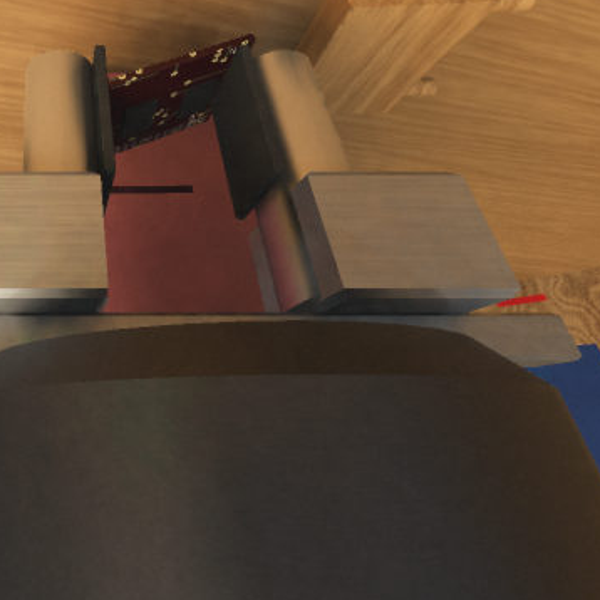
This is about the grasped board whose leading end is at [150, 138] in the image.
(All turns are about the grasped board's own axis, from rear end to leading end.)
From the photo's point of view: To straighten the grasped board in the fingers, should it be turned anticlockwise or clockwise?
clockwise
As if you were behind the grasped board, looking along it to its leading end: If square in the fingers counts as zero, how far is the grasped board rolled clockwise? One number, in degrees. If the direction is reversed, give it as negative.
-21
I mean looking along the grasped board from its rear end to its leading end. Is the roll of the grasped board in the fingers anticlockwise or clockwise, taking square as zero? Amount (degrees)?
anticlockwise, 21°
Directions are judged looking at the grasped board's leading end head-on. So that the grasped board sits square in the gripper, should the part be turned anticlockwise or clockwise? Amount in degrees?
anticlockwise, 21°
